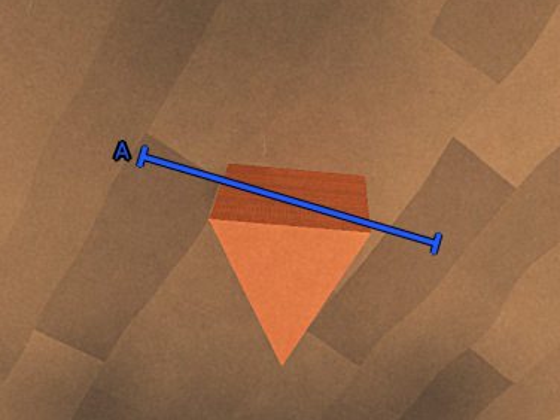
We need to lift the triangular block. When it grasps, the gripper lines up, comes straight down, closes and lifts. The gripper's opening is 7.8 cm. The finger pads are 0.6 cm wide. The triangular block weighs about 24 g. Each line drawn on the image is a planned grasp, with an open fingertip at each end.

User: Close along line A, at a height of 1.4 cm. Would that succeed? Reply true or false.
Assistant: true
